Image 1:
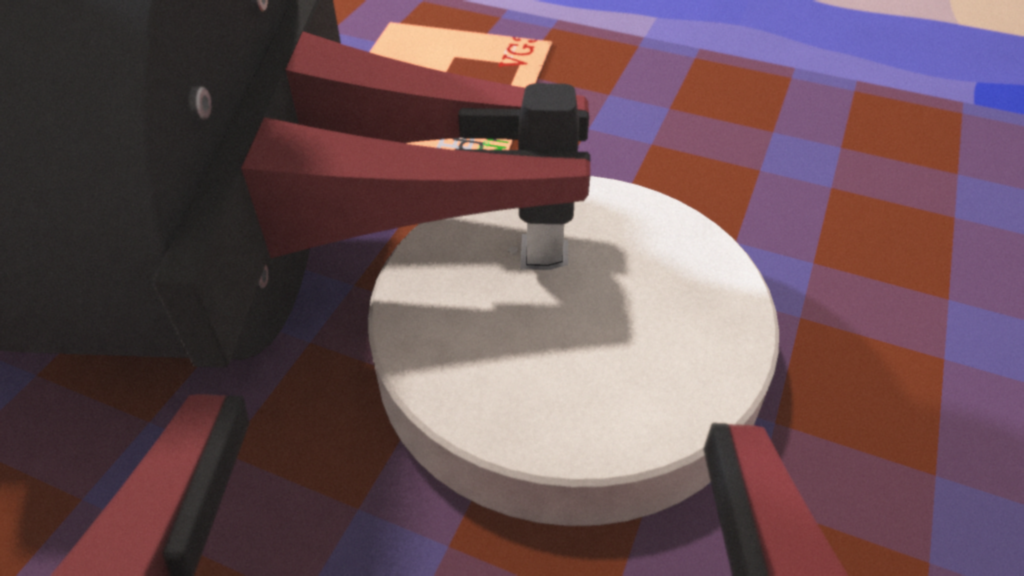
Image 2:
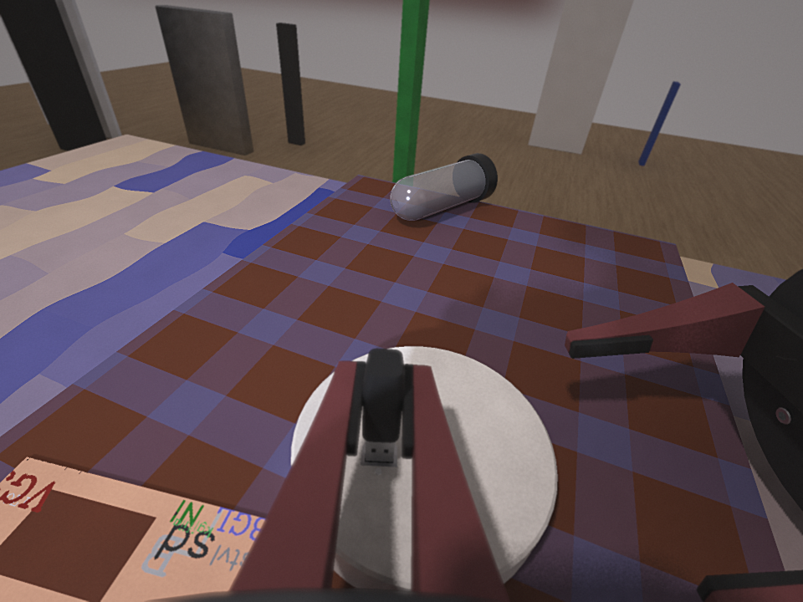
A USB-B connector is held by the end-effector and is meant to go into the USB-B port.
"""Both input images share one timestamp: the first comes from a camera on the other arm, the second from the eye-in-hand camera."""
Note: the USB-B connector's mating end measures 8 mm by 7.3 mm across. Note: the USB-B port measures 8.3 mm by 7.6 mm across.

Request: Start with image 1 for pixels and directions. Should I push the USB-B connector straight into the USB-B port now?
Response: Yes. It's lined up and straight, so guide it straight in.
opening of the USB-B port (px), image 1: [544, 252]
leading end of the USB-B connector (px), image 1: [544, 251]
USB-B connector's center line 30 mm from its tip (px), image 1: [548, 133]
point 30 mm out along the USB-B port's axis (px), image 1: [548, 134]
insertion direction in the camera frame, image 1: [0.01, 0.68, 0.73]
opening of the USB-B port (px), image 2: [379, 450]
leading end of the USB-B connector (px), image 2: [379, 450]
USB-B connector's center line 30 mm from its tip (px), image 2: [383, 383]
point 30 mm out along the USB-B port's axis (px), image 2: [384, 384]
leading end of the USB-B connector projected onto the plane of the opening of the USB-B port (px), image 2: [379, 450]
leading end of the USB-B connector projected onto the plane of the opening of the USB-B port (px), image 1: [544, 252]
